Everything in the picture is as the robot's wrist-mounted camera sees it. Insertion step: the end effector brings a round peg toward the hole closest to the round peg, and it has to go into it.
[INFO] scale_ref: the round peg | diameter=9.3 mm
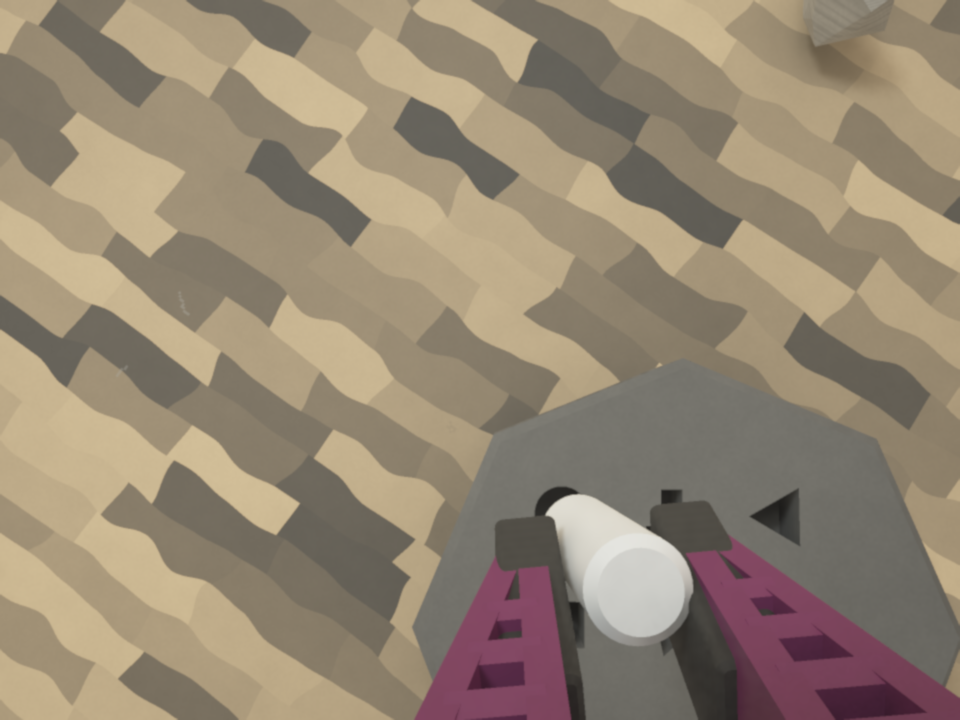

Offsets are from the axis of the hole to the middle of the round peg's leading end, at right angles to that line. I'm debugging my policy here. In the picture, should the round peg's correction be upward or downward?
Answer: Downward
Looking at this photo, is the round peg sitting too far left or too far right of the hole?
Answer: It's sitting too far left.
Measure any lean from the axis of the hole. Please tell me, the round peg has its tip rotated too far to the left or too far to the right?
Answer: Too far to the left.
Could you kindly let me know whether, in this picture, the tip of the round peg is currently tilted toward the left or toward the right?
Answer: The tip is tilted toward the left.
